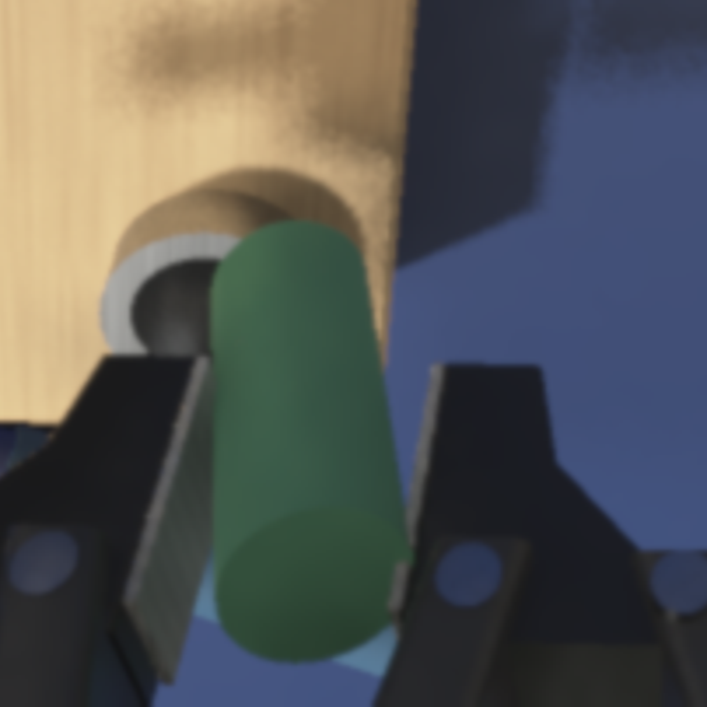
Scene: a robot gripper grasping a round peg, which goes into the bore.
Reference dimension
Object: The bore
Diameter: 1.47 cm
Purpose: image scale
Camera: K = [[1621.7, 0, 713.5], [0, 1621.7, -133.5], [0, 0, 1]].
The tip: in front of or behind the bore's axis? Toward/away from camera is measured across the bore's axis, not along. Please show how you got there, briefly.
Tip at (291, 286), bore at (206, 316)
Gap along the axis ≈ 9.4 mm
Pushed straight in, it lands at (301, 222)
Its miss has a component of 105.4 px toward the viewer
Scale that way ≈ 8.17 px/mm
Offset = 105.4 / 8.17 = 12.9 mm
Answer: In front

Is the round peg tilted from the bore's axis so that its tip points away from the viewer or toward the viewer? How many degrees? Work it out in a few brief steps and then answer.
Tip at (291, 286)
30 mm back along its center line: (310, 513)
If it were straight, that would be at (250, 547)
The difference has a component of 34.9 px toward the viewer
At about 9.85 px/mm, that's 34.9 / 9.85 = 3.5 mm
Its back end leans asin(3.5 / 30) = 7° that way, so its tip points away from the viewer
Answer: 7° away

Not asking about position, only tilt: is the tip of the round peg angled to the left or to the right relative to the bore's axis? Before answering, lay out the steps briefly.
Tip at (291, 286)
30 mm back along its center line: (310, 513)
If it were straight, that would be at (250, 547)
The difference has a component of 52.0 px to the right
At about 13.52 px/mm, that's 52.0 / 13.52 = 3.8 mm
Its back end leans asin(3.8 / 30) = 7° that way, so its tip points to the left
Answer: Left
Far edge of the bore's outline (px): (196, 373)
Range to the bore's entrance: 17.5 cm
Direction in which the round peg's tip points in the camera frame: [-0.28, -0.34, 0.90]
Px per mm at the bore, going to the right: 10.4
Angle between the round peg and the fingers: 26°
